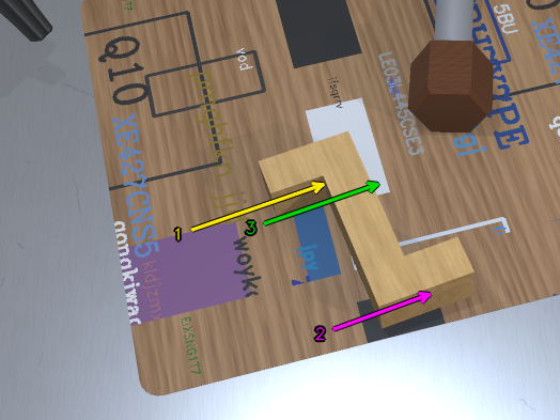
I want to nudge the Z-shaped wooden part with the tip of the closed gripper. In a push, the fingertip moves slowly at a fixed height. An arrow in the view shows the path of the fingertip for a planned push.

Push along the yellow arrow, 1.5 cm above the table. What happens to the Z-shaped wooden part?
It slides, and turns clockwise by about 20° (seen from above).
